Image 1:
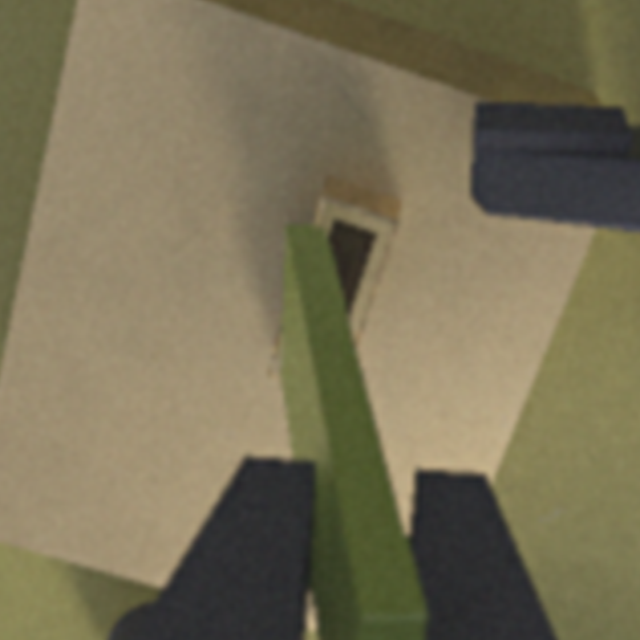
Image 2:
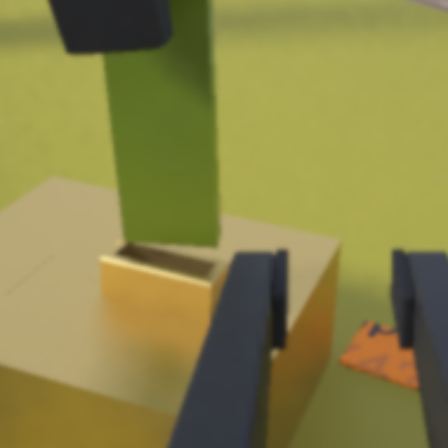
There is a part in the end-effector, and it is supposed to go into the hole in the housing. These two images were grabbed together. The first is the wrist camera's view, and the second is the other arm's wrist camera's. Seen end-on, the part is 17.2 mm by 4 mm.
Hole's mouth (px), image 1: (331, 302)
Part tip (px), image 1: (301, 301)
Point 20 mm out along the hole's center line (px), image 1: (319, 374)
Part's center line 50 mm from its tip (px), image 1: (350, 554)
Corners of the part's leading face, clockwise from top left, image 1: (285, 223), (324, 224), (316, 375), (280, 374)
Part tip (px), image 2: (173, 239)
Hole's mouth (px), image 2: (165, 258)
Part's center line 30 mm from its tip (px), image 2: (162, 94)
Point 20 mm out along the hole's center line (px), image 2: (165, 158)
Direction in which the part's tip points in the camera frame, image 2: [-0.02, 0.86, 0.50]
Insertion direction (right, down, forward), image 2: [-0.06, 0.93, 0.37]
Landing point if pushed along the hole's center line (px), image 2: (173, 250)
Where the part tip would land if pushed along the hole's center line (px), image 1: (303, 294)

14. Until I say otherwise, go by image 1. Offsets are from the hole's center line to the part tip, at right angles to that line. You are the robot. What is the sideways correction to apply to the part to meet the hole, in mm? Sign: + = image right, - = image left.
+3.2 mm

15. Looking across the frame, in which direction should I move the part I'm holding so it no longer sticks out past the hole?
To the right.

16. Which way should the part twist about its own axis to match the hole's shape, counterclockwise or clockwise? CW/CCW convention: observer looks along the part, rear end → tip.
Clockwise

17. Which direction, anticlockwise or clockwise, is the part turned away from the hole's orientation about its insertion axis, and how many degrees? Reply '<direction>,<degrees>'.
anticlockwise,14

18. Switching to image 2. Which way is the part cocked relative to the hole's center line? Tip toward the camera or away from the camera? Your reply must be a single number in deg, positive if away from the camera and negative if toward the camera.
+8

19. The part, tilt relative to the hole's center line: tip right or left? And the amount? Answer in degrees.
Right, 4 degrees
